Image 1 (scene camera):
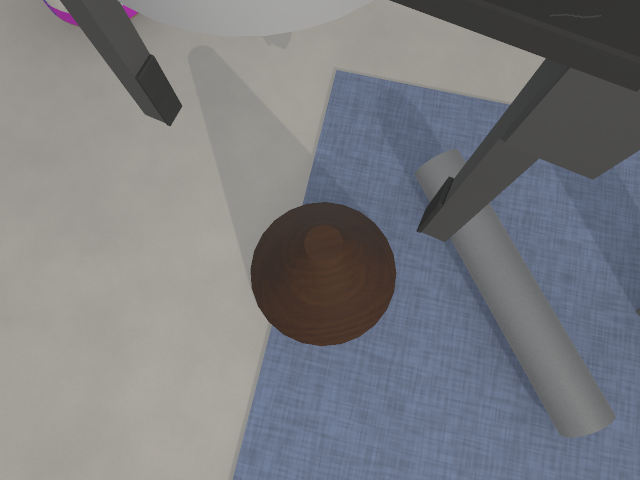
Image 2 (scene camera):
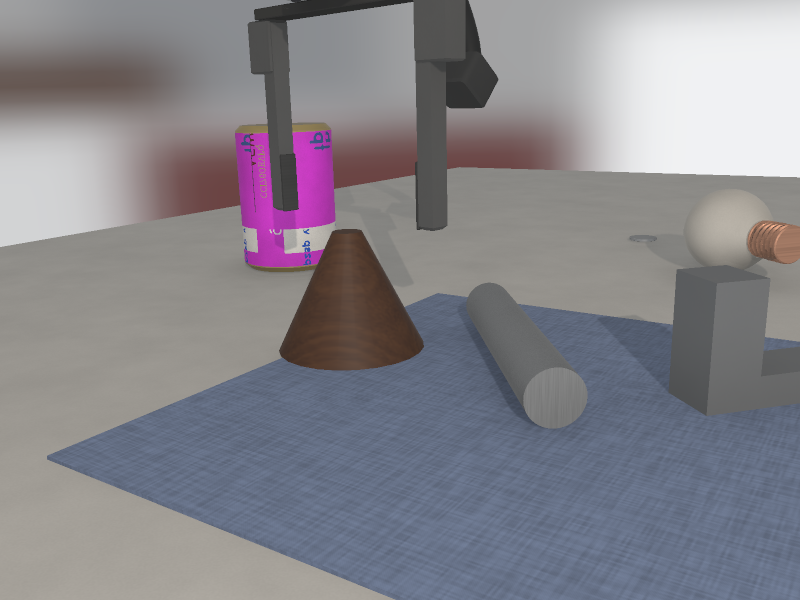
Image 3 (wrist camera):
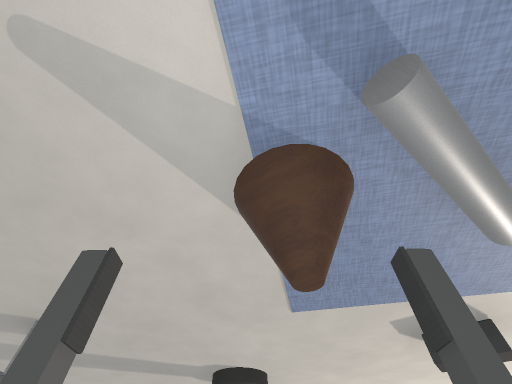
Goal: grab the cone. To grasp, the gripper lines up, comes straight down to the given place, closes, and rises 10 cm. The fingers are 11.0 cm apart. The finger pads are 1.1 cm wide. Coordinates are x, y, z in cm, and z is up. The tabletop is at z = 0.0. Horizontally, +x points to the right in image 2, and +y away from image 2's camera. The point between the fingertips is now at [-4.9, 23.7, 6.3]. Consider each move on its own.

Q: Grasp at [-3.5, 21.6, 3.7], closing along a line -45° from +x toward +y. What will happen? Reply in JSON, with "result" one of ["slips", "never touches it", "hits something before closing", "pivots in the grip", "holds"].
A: {"result": "slips"}

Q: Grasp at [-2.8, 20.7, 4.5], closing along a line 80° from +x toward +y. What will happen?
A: A finger catches its edge, and pushes it aside.
